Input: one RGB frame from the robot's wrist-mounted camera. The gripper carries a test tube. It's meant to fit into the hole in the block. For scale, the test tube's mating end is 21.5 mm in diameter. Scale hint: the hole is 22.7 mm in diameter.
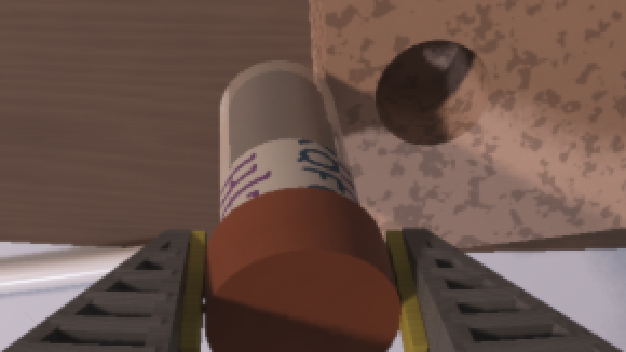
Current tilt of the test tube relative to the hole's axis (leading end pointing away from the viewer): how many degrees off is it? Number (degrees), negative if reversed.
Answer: -1

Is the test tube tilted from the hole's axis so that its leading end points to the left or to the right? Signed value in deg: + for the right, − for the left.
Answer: -1

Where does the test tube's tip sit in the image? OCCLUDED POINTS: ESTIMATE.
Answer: (277, 109)

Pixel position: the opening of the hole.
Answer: (433, 94)

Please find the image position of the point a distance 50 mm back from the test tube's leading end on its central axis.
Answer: (298, 286)

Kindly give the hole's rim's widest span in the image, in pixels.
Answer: 118 px

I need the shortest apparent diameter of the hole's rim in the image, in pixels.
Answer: 102 px

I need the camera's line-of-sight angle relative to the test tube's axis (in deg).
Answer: 29 degrees

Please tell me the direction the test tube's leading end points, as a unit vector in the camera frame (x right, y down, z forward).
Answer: [-0.04, -0.47, 0.88]

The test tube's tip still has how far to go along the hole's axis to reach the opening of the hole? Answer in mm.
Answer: 1.4 mm

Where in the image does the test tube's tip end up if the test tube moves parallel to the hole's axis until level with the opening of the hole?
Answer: (276, 106)
